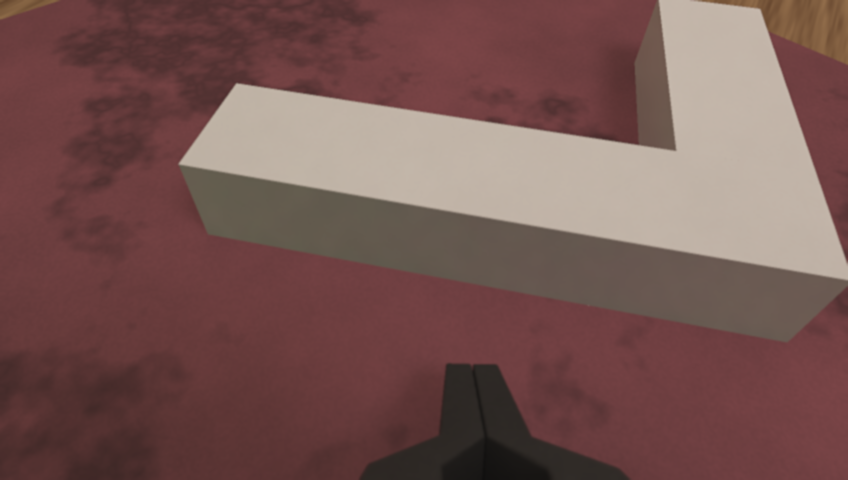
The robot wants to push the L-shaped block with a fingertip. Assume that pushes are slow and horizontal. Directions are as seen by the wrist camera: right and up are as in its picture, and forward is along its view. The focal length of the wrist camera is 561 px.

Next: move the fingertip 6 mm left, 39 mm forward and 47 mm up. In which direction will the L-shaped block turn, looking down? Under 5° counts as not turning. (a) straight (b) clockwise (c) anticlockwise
b

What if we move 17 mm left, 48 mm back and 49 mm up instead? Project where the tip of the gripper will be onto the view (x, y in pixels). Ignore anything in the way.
(333, 25)

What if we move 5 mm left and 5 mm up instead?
(444, 368)

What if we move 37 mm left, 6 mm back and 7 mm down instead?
(256, 451)

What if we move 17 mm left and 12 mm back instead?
(367, 418)
